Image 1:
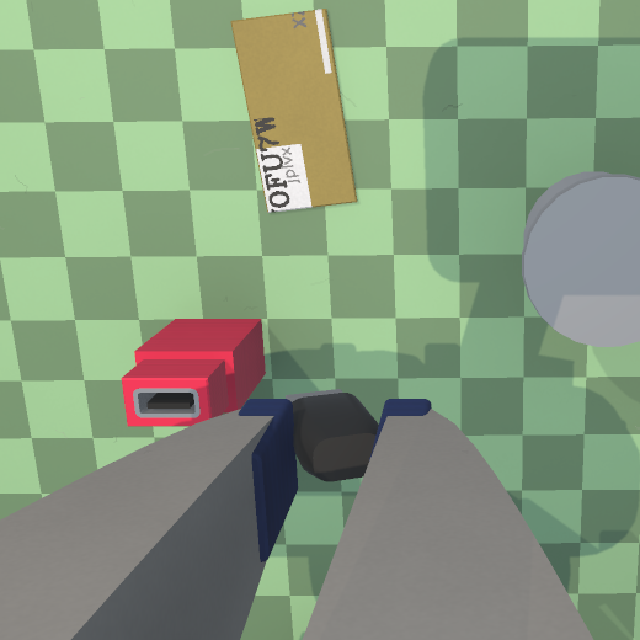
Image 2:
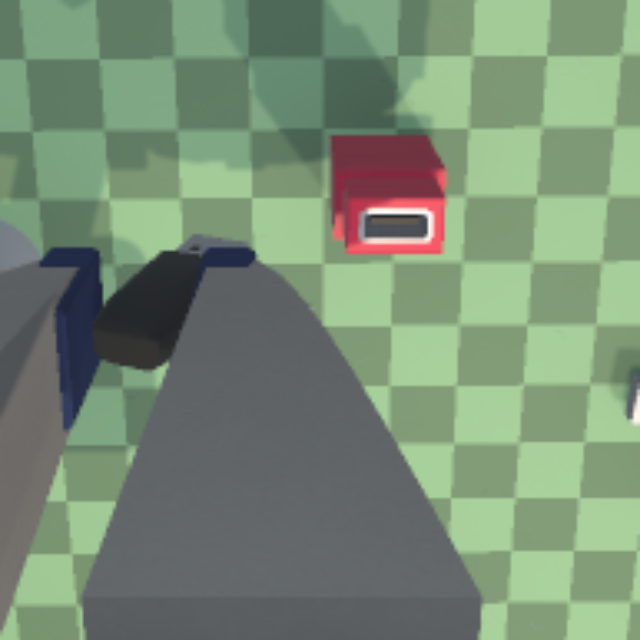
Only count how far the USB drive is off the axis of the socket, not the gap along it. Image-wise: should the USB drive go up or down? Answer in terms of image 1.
Down
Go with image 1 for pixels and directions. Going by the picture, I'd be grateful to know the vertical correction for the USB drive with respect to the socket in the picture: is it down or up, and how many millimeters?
Down, 2.5 mm
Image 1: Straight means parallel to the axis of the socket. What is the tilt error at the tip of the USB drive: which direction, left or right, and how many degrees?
Left, 21°
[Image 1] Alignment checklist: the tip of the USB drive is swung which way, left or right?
left
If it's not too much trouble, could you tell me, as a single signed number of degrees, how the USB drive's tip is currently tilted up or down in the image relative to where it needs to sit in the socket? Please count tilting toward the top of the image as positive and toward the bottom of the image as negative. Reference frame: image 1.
-5°
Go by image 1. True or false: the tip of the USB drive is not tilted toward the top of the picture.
True
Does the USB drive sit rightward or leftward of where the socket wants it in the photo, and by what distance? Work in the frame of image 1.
Rightward, 34.0 mm
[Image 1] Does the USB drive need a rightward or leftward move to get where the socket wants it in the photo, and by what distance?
Leftward, 34.0 mm
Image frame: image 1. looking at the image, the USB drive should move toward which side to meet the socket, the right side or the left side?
the left side
